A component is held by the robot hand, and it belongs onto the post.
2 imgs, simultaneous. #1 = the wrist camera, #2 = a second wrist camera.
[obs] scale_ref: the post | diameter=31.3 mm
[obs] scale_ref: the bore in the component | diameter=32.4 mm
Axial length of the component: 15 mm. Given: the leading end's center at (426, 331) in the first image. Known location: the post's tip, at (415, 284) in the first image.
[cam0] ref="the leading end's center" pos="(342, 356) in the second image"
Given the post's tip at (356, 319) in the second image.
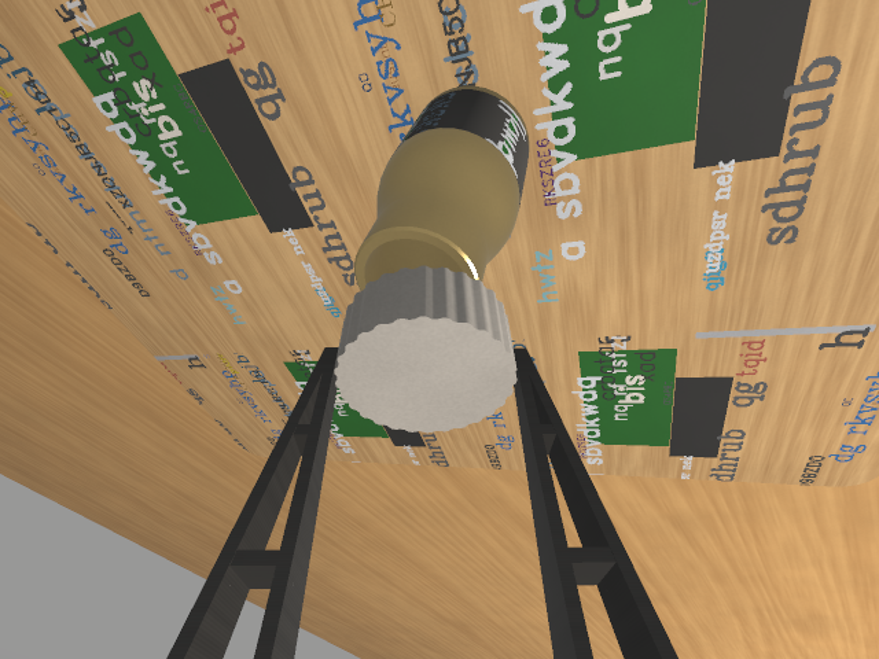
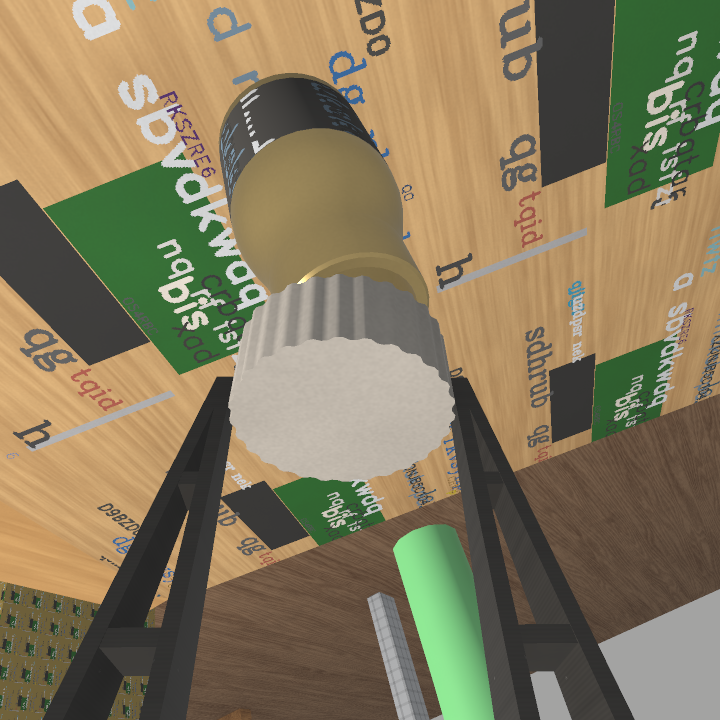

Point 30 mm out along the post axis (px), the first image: (376, 378)
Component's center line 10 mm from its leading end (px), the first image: (426, 365)
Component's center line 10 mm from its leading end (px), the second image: (342, 397)
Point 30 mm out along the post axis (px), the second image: (400, 435)
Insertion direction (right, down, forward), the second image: [-0.25, -0.68, 0.69]
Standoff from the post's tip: 12 mm
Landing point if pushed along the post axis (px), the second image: (328, 312)
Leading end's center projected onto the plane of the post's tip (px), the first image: (438, 296)

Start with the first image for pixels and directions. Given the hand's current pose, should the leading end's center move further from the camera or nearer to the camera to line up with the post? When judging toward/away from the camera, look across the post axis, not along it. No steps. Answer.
Nearer

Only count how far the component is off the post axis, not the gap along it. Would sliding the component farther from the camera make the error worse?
Yes

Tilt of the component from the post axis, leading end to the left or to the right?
Left

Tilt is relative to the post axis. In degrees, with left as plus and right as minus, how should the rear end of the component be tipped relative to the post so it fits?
+13°

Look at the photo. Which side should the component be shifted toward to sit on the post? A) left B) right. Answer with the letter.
A

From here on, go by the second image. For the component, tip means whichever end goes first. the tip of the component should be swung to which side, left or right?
left

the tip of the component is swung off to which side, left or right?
right
